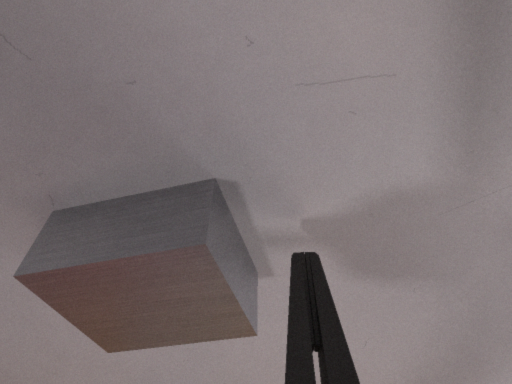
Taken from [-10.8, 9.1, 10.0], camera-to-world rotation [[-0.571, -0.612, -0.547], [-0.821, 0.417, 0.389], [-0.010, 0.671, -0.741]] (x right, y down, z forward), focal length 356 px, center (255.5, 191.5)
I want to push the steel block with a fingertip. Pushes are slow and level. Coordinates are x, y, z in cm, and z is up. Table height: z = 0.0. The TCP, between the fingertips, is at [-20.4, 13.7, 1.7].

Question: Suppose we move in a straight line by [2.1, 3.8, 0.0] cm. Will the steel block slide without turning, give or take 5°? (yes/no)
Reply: no

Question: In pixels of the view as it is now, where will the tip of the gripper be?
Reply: [188, 261]

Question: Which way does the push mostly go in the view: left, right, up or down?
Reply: left
